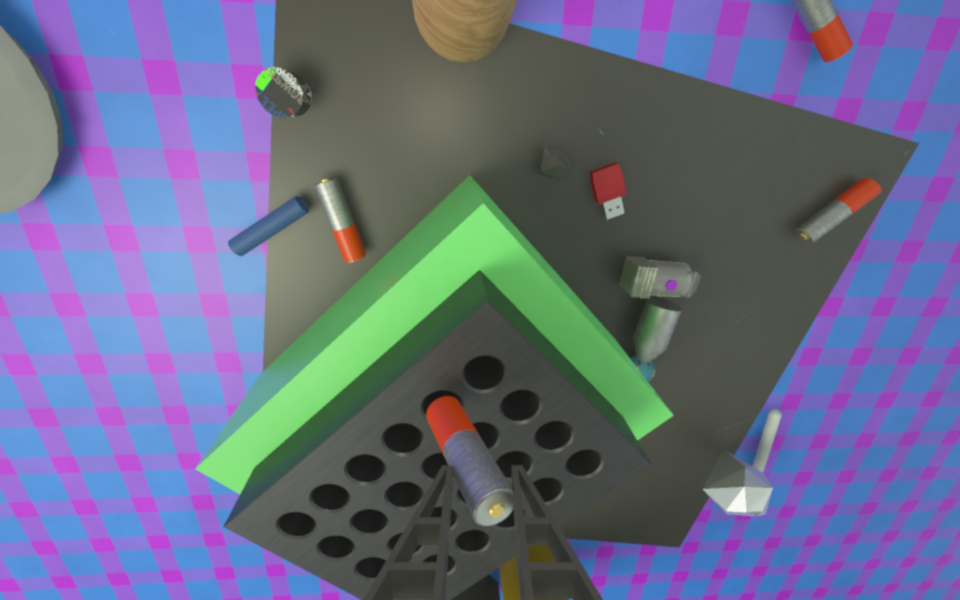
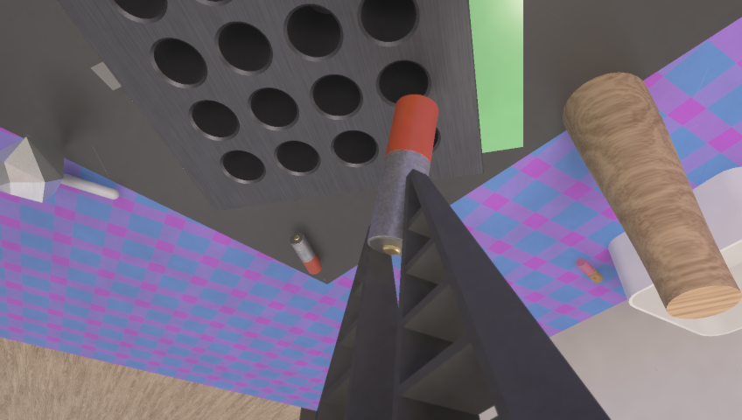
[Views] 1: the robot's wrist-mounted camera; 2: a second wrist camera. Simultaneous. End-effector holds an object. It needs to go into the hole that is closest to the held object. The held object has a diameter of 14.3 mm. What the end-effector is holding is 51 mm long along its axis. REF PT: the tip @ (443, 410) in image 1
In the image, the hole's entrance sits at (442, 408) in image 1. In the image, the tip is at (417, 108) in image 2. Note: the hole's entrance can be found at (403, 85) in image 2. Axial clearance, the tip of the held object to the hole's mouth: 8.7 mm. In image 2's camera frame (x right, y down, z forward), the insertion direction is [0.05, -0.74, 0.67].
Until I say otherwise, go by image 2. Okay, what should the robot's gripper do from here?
Tilt the object's tail end 9° right and 16° to the near side, pivoting on its tip. Move the object 4.4 mm left and 3.3 mm to the near side. Then slide it straight in.
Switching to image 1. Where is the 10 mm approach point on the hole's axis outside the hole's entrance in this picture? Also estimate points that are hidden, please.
(442, 423)
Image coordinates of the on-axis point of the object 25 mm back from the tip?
(465, 452)
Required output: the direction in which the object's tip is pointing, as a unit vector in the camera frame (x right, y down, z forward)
[-0.39, -0.37, 0.84]
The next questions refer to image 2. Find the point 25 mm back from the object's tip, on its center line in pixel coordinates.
(405, 172)
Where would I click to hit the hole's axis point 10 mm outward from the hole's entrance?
(403, 102)
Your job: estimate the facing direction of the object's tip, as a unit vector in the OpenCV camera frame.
[0.19, -0.89, 0.42]
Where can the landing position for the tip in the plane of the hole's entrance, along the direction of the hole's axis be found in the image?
(416, 93)
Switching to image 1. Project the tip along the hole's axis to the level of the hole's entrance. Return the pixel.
(443, 397)
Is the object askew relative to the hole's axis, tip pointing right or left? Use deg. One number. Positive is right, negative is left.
-18
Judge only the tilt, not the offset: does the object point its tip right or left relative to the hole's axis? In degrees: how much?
18° left
